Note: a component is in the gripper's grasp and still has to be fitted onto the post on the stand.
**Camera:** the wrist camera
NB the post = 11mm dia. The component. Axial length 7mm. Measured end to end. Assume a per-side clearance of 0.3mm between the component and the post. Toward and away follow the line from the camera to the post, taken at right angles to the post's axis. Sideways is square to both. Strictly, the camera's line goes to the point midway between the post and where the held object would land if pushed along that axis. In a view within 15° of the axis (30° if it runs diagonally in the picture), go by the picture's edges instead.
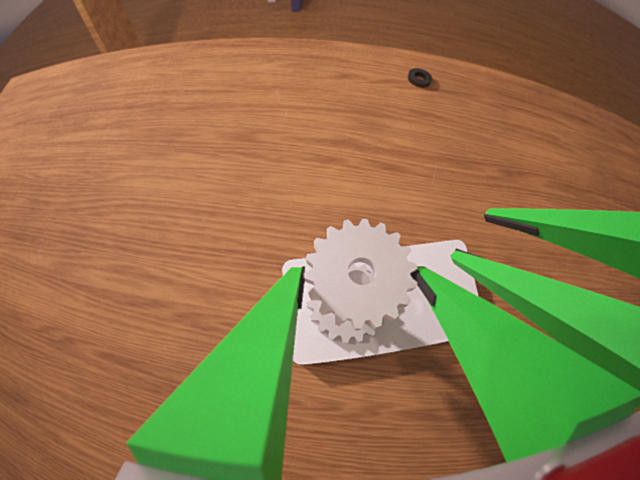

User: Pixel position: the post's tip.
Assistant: x=357, y=282
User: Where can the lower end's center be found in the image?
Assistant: x=360, y=275
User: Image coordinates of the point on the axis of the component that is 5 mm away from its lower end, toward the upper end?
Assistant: x=361, y=272
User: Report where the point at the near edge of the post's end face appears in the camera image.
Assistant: x=352, y=293
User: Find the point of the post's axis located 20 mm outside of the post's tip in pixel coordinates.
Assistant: x=362, y=268
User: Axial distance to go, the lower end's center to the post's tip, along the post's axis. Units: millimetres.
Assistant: 2.5 mm
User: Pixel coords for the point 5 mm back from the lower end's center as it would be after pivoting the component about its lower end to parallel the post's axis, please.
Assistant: x=361, y=272
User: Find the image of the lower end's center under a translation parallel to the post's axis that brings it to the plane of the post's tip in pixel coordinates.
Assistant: x=359, y=277
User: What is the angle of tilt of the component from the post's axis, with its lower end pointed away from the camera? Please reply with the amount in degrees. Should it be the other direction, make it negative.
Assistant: 0.1
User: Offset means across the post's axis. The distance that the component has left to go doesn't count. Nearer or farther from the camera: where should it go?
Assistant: nearer
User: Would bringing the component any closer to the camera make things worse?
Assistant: No
